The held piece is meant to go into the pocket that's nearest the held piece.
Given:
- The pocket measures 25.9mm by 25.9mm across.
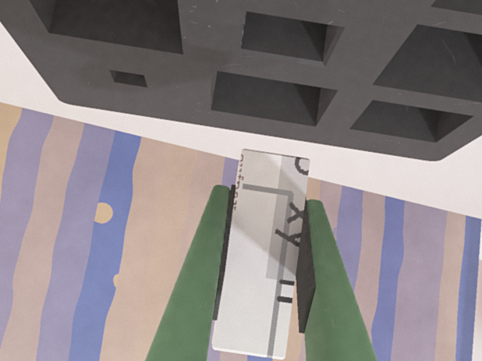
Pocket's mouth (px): (286, 41)
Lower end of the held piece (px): (272, 160)
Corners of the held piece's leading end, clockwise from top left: (244, 148), (307, 158), (298, 171), (240, 163)
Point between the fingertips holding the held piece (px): (265, 209)
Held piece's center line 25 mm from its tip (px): (260, 250)
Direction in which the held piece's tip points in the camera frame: [0.14, -0.97, 0.19]
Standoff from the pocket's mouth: 37 mm
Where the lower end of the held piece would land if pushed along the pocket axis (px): (290, 38)
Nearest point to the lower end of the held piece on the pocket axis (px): (269, 162)
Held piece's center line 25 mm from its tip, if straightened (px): (260, 250)

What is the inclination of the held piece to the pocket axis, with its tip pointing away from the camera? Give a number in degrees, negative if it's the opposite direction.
0.1

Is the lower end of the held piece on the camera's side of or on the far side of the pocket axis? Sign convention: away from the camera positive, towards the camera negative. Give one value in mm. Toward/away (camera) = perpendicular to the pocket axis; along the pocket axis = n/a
-2

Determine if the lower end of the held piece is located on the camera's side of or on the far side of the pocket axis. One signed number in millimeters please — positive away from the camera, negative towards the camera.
-2

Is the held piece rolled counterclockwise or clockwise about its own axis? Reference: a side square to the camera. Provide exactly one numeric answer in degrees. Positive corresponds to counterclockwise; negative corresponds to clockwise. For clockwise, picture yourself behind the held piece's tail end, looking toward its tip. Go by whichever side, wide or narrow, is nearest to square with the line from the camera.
-4.1
